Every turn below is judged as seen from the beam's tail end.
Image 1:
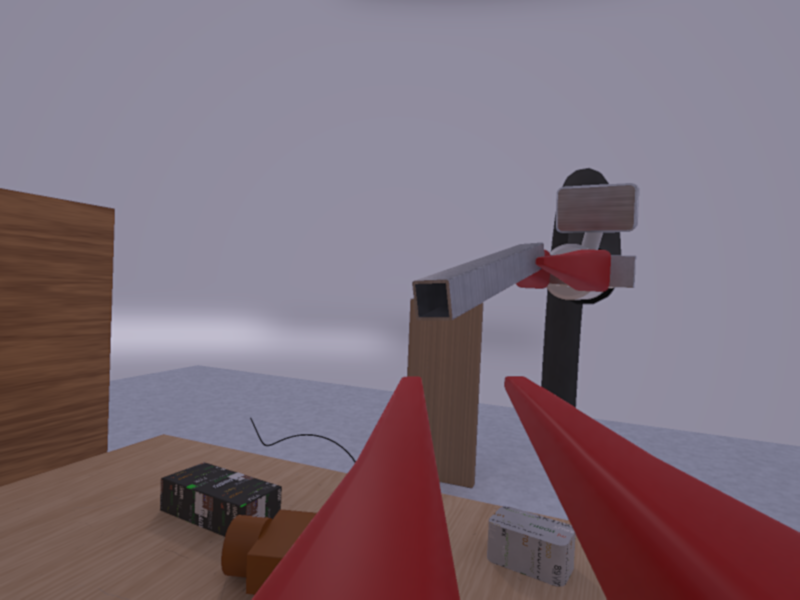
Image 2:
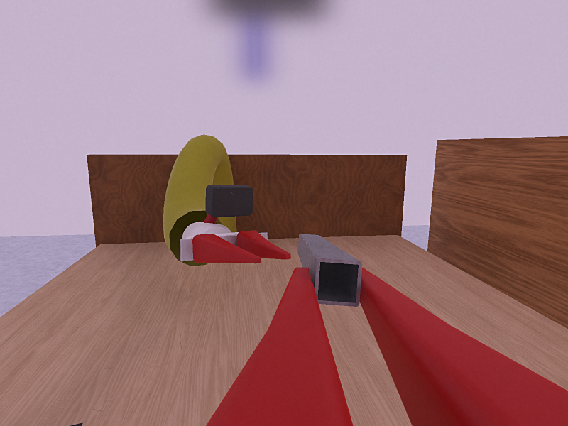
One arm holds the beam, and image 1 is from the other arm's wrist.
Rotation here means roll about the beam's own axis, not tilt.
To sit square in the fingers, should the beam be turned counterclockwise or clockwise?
counterclockwise

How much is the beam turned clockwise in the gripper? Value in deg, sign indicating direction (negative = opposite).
+4
